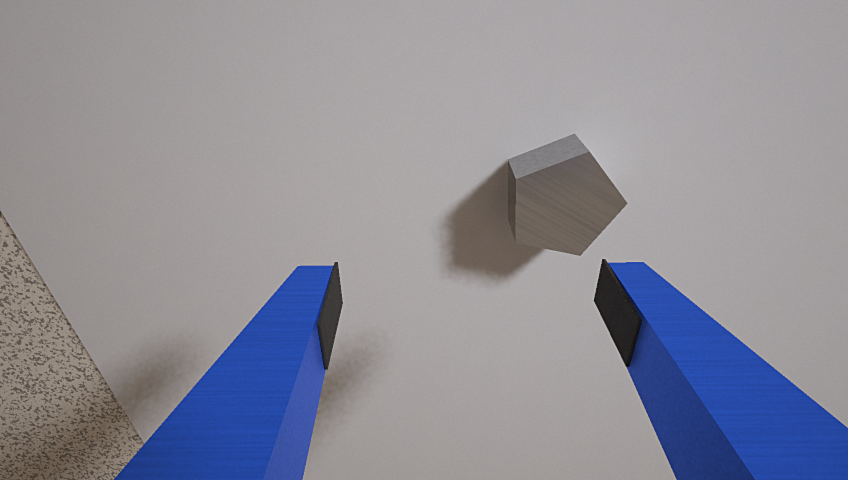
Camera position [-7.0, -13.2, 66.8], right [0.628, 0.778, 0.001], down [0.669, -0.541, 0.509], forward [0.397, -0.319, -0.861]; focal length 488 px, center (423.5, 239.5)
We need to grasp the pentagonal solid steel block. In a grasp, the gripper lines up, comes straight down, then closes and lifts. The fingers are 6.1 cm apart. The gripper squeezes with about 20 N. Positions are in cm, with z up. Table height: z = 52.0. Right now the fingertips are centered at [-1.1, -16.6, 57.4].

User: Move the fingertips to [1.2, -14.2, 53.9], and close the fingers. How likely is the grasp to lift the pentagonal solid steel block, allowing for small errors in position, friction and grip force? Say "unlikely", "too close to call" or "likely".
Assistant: unlikely
